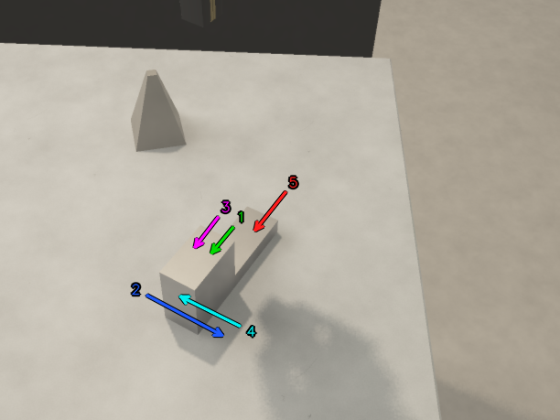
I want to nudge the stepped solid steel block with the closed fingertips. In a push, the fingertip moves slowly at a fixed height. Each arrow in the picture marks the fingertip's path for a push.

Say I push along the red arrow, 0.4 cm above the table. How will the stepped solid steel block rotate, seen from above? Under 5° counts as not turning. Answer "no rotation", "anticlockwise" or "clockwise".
no rotation
